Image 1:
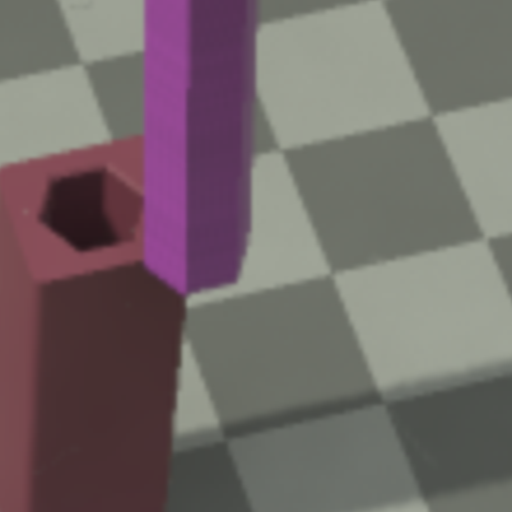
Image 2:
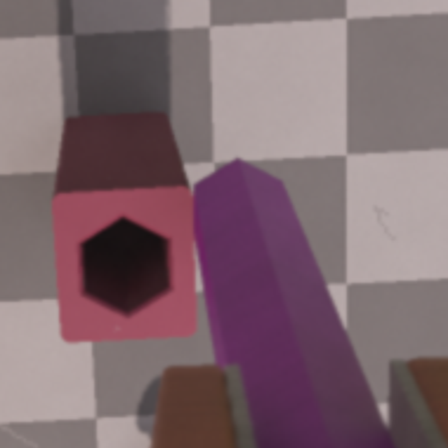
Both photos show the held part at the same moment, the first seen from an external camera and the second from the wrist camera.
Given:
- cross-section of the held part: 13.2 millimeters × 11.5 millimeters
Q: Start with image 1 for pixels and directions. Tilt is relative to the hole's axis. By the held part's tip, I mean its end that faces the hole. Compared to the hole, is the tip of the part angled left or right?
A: Right.
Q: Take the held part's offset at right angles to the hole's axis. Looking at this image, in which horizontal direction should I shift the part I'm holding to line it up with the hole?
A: To the left.
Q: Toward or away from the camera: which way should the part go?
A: Away from the camera
